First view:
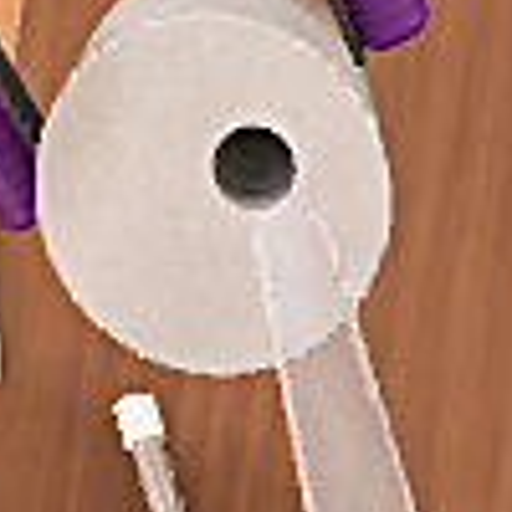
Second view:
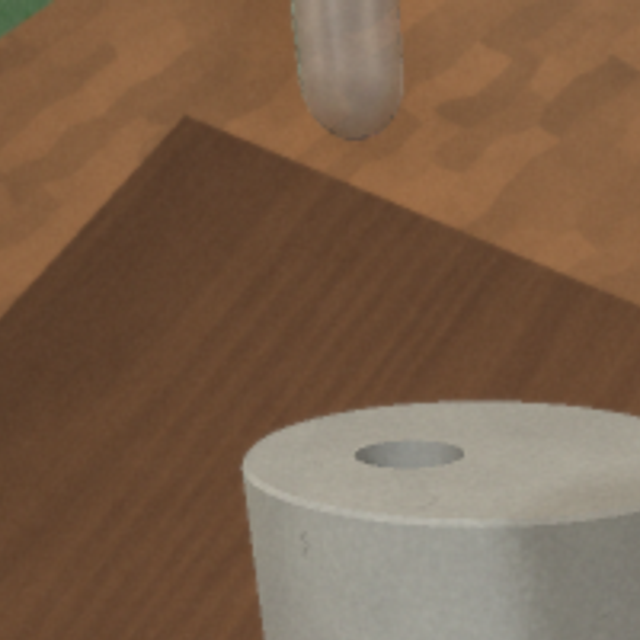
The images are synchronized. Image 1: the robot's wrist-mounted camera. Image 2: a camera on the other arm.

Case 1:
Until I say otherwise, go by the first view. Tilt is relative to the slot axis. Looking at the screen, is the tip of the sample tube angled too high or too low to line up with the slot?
Too high

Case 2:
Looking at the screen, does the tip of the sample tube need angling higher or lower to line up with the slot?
Lower

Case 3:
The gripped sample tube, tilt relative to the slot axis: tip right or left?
left
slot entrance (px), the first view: (254, 168)
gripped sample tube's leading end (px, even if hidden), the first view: (288, 228)
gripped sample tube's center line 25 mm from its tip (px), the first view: (311, 319)
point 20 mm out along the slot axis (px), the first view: (252, 214)
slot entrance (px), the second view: (409, 453)
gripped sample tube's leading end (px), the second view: (356, 139)
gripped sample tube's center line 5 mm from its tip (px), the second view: (350, 61)
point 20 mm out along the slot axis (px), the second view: (399, 194)
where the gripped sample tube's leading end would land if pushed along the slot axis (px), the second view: (374, 448)
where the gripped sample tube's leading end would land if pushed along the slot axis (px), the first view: (287, 172)

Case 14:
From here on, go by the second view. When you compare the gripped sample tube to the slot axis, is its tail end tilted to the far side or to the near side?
far side

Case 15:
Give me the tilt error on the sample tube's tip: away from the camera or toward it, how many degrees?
Toward the camera, 5°
